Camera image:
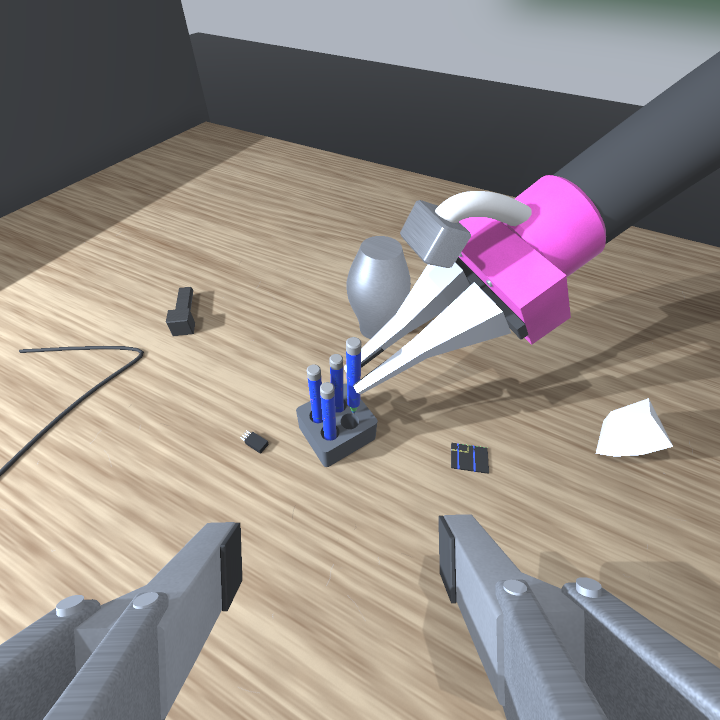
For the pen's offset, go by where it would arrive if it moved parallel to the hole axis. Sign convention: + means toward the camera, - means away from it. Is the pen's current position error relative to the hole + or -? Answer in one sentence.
The error is -.
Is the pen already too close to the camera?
No
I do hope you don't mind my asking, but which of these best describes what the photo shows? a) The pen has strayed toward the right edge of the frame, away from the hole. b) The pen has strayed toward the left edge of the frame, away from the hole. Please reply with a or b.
a
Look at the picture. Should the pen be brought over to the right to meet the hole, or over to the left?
left
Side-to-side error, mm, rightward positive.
3 mm
